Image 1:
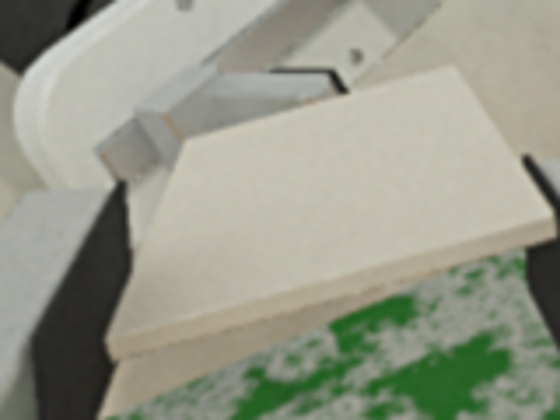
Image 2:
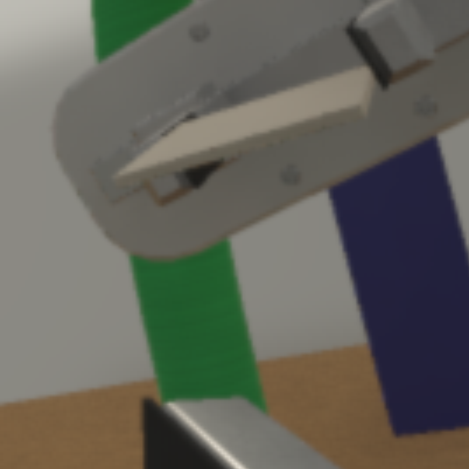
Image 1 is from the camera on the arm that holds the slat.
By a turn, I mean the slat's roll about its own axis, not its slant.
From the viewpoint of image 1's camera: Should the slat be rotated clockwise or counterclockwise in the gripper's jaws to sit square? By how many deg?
clockwise, 13°
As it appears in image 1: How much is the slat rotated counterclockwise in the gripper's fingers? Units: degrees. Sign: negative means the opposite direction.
13
